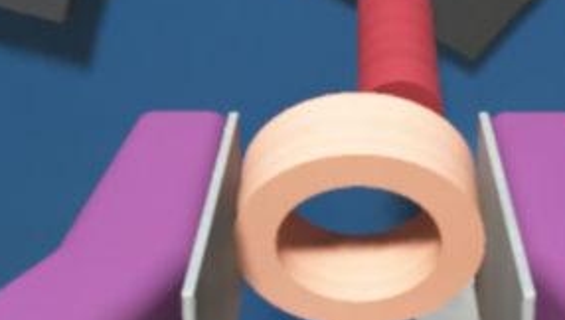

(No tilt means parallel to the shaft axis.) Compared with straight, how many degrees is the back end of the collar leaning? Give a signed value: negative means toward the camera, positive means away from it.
+2°
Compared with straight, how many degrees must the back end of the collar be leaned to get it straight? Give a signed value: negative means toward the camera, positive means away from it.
-2°
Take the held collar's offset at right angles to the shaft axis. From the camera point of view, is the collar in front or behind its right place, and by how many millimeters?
Behind, 8.1 mm
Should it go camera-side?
Yes.
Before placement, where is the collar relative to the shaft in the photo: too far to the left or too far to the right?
It's too far to the left.
